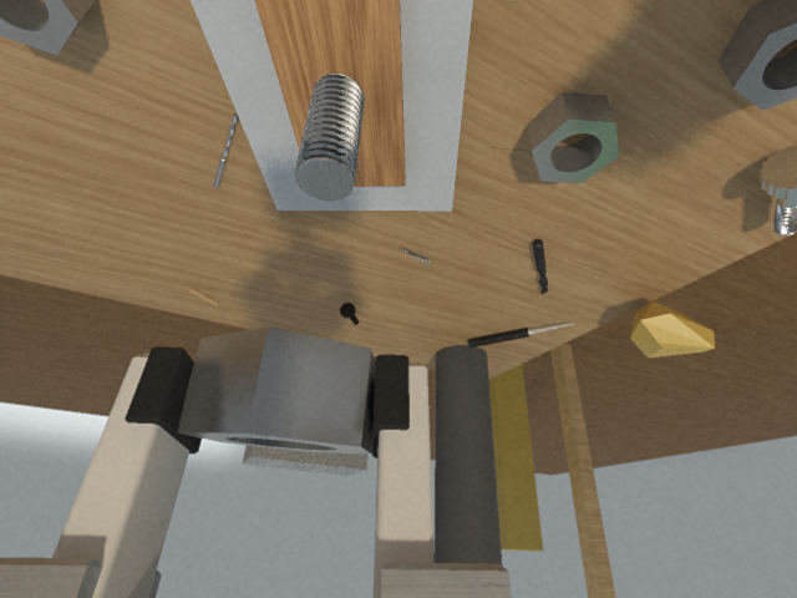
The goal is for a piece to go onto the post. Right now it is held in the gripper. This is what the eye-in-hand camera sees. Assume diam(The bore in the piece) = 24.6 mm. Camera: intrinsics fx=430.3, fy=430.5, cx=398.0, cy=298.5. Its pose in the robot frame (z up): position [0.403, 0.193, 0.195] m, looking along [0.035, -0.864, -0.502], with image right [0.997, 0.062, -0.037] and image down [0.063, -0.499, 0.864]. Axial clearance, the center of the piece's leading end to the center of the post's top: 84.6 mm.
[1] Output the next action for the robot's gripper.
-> Swing the piece's rear end 7° toward the camera, pivoting on its leading end. Shift the piece 1 mm left and 27 mm away from the camera. Then slide it straight on.
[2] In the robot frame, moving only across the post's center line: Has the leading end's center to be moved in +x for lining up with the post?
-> No
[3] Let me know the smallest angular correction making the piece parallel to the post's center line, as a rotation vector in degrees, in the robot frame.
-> [-7, 2, 0]
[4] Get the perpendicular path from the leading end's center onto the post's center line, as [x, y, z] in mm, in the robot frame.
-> [-6.2, -26.3, 0.0]
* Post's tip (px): (324,181)
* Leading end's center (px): (298,356)
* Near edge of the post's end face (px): (327,161)
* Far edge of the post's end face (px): (321,200)
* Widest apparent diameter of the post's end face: 56 px
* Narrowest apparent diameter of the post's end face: 39 px
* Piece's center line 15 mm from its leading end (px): (287,419)
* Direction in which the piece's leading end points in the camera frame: [0.08, -0.92, 0.39]
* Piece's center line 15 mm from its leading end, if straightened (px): (287,418)
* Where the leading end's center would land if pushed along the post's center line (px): (336,126)
